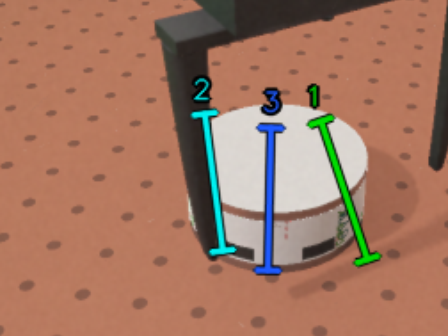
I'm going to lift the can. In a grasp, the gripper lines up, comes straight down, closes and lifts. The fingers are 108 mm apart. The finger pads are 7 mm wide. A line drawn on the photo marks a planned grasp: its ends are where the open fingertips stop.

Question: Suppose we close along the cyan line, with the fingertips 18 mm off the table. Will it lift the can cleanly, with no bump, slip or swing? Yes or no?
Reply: No
